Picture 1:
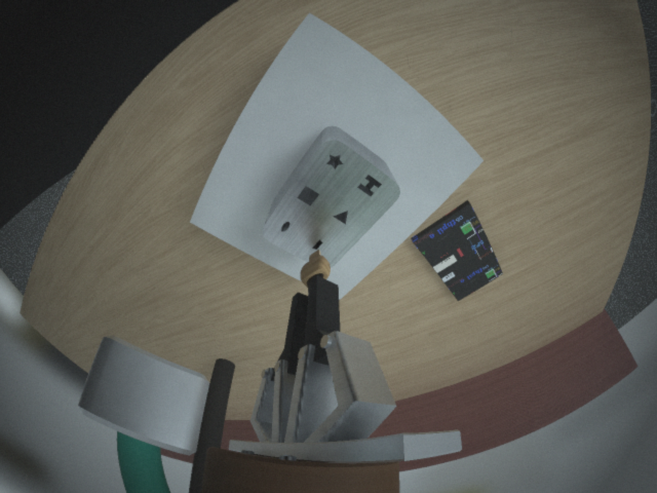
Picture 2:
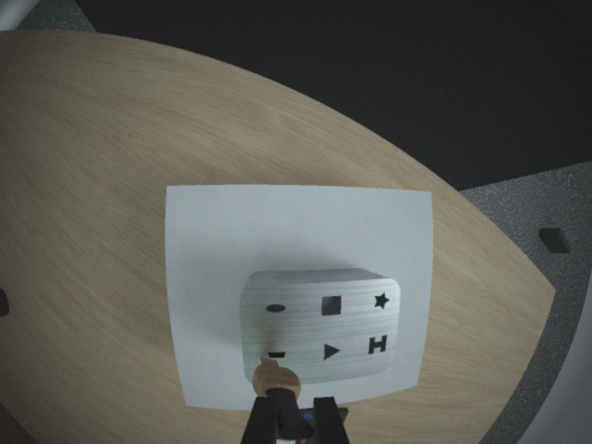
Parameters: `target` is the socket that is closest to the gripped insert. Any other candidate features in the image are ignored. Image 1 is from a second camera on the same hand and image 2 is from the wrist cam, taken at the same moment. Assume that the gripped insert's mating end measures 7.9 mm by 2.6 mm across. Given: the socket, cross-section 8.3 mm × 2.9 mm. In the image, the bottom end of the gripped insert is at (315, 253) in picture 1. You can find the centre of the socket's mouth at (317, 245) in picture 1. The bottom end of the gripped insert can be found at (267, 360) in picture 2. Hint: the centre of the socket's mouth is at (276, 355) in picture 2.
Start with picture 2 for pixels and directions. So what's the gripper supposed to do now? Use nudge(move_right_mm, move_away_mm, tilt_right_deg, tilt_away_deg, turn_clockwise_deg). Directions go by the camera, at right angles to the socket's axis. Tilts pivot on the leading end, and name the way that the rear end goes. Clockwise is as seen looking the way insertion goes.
nudge(4.4, -1.3, -9, 3, -18)
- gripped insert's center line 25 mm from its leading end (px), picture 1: (315, 275)
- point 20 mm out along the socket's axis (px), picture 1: (316, 266)
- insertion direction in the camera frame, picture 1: [0.00, -0.60, 0.80]
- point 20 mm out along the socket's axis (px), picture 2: (279, 378)
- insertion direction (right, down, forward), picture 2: [-0.12, 0.05, 0.99]
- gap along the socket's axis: 3.1 mm
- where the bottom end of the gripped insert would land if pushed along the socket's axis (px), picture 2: (267, 357)
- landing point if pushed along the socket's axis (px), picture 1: (315, 250)

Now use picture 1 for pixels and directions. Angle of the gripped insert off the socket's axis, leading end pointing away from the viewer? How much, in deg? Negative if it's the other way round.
+9

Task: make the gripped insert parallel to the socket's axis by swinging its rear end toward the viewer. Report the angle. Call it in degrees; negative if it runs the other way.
-9

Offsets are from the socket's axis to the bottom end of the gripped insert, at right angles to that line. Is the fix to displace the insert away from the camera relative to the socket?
No

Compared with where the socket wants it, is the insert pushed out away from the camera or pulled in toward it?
Pushed out
